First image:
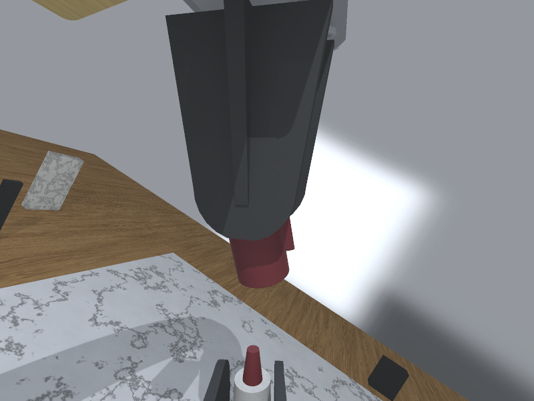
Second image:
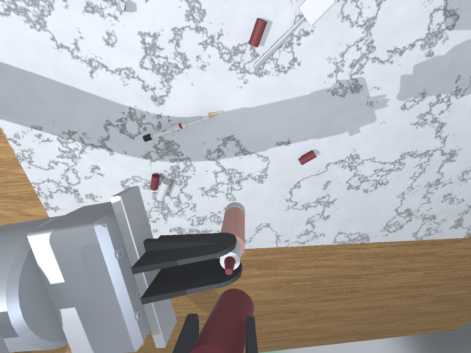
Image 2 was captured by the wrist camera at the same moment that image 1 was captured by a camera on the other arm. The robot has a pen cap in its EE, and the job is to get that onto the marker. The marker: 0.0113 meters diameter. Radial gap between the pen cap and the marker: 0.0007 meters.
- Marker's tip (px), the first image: [253, 348]
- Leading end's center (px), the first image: [263, 273]
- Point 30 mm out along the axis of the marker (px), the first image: [255, 244]
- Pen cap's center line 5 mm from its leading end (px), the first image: [260, 257]
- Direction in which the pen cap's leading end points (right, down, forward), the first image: [0.17, 0.94, 0.28]
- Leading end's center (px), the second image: [235, 306]
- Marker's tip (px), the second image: [228, 271]
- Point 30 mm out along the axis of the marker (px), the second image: [223, 321]
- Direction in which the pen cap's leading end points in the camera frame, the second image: [0.23, -0.06, 0.97]
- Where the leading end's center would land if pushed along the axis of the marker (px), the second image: [237, 275]
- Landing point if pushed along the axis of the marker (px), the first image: [262, 341]
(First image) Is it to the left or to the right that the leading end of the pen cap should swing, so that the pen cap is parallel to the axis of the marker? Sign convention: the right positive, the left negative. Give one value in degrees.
-11
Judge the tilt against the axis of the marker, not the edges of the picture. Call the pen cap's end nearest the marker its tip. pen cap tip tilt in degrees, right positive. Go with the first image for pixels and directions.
11
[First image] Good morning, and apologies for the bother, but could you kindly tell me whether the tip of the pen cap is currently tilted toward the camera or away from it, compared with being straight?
Away
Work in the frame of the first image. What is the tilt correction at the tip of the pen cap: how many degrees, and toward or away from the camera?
8° toward the camera
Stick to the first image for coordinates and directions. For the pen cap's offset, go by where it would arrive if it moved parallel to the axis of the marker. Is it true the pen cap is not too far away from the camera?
No
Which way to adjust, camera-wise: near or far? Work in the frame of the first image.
Near.
